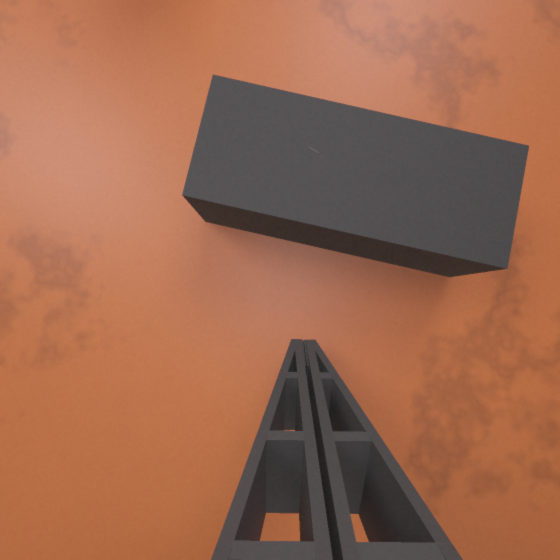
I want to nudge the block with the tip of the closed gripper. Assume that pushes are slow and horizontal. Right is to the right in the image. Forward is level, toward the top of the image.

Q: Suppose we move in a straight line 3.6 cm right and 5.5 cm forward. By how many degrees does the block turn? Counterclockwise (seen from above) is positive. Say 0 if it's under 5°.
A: 27

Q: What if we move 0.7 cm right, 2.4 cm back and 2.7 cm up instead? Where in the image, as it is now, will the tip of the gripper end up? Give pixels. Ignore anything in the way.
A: (335, 461)
